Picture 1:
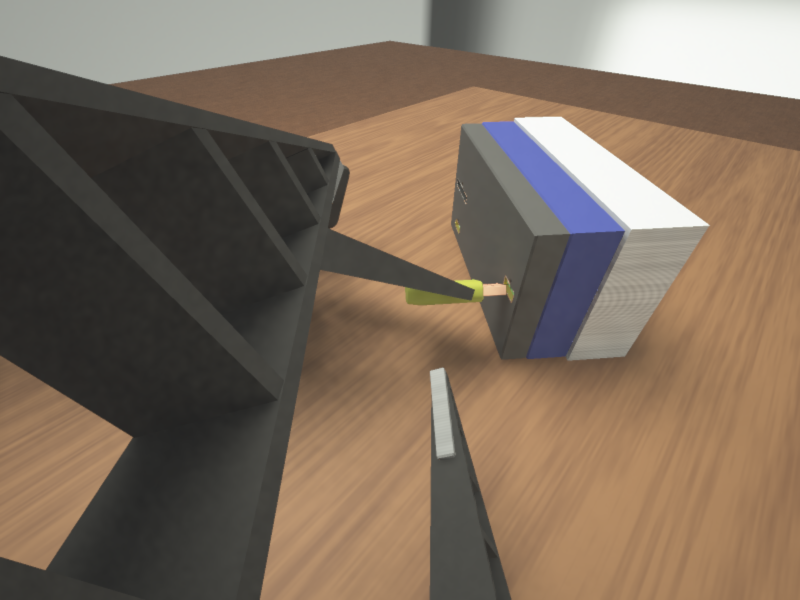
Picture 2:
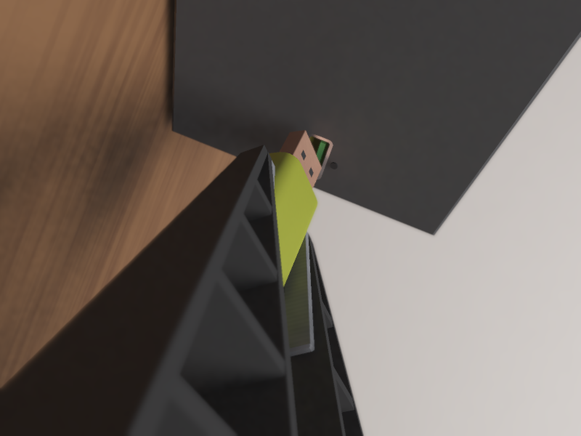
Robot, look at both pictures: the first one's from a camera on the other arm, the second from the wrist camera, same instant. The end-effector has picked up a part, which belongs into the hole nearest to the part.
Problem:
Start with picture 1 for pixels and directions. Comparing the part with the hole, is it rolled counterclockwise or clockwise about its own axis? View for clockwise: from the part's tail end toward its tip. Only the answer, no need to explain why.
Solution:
counterclockwise

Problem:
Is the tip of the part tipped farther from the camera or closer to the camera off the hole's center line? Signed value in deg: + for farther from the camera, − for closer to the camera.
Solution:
0

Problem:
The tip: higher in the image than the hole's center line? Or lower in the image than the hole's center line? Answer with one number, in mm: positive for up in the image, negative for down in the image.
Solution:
0.2

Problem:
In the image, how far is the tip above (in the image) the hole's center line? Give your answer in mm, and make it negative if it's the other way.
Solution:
0.2

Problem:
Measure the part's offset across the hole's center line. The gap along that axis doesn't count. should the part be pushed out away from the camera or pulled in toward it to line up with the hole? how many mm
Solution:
pulled in toward the camera, 3.8 mm

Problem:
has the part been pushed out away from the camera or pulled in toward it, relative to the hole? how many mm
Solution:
pushed out away from the camera, 3.8 mm
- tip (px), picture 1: [502, 289]
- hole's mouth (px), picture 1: [508, 289]
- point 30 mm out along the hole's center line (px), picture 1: [447, 292]
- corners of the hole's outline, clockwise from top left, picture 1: [505, 276], [513, 293], [511, 301], [503, 284]
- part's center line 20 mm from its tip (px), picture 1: [462, 291]
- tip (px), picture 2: [306, 150]
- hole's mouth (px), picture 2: [314, 157]
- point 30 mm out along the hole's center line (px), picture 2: [274, 243]
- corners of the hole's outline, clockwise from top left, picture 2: [310, 135], [330, 143], [317, 177], [299, 170]
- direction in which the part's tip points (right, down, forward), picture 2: [0.33, -0.70, 0.64]
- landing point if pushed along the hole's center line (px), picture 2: [308, 145]
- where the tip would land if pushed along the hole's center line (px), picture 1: [505, 288]
